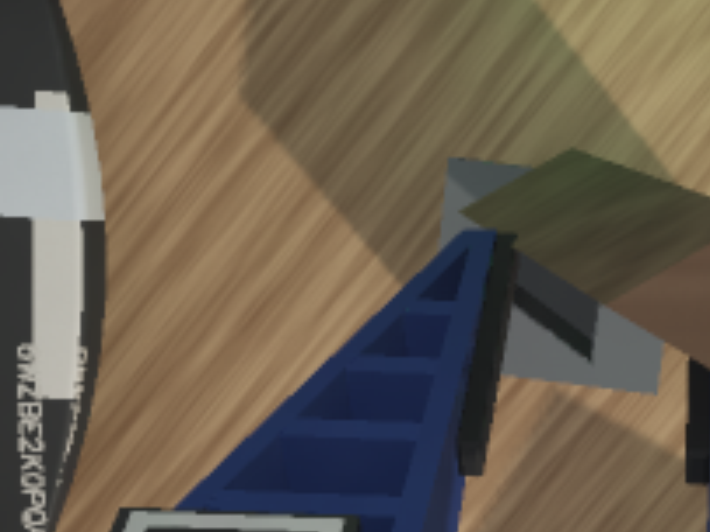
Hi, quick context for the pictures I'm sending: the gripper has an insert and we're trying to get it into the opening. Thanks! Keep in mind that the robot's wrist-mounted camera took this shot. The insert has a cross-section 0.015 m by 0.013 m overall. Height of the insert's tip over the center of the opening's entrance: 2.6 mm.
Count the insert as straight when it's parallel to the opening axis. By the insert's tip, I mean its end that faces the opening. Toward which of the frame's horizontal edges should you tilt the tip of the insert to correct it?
Toward the bottom edge
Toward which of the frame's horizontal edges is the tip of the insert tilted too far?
Toward the top edge
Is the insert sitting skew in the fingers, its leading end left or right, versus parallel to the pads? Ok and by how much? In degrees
20 degrees left
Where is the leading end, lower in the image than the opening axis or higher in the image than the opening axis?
higher
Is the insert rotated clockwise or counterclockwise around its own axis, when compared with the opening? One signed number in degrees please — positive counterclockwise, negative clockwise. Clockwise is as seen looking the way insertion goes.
+5
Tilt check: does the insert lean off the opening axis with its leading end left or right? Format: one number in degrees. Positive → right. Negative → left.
-19
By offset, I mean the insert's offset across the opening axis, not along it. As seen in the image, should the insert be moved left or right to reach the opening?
Right
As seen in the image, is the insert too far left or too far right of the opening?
Too far left
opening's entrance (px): (554, 277)
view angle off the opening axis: 5 degrees
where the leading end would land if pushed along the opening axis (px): (534, 212)
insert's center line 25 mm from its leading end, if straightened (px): (512, 219)
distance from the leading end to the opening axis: 7.9 mm
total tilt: 20 degrees
